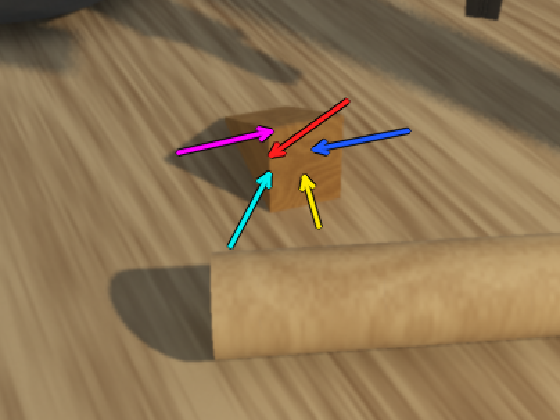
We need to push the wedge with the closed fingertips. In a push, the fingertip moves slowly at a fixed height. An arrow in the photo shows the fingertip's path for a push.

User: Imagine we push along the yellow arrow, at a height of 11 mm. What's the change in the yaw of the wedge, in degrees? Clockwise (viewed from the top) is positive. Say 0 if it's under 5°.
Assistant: 0
